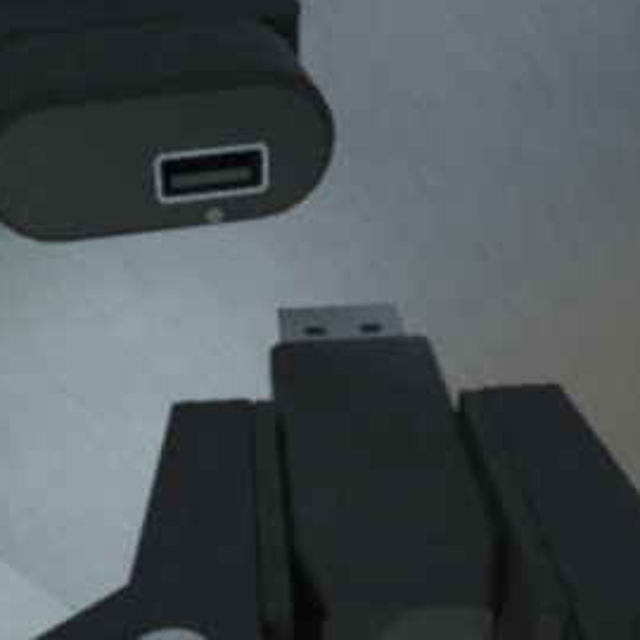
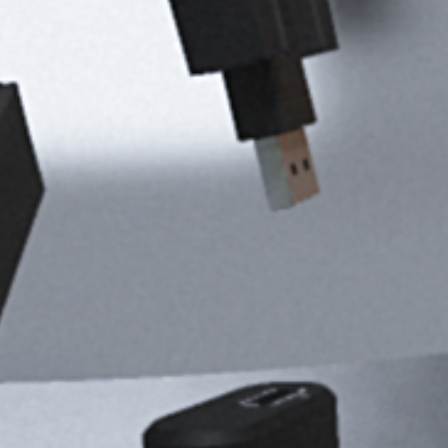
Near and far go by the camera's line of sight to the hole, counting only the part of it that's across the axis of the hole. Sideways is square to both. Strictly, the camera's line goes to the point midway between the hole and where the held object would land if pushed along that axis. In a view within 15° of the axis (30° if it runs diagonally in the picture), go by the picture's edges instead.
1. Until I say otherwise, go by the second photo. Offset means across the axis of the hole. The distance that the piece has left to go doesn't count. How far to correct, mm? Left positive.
5.6 mm

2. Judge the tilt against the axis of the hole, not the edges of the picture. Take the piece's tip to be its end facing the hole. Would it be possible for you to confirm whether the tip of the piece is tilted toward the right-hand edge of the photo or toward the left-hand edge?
It is tilted toward the right-hand edge.

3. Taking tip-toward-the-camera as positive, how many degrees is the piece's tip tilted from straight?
-7 degrees

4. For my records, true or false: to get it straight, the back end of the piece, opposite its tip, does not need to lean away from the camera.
False

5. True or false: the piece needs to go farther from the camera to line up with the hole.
False

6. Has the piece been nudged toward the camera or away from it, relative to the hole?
Away from it
